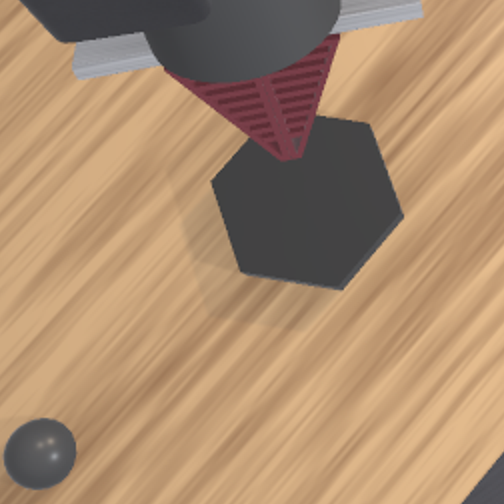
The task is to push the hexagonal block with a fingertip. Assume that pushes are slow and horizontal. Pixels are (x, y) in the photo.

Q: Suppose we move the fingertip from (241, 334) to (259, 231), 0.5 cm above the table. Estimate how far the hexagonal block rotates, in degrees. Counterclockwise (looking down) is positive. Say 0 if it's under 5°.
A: -21

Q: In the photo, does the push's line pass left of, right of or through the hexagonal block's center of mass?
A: Left of it
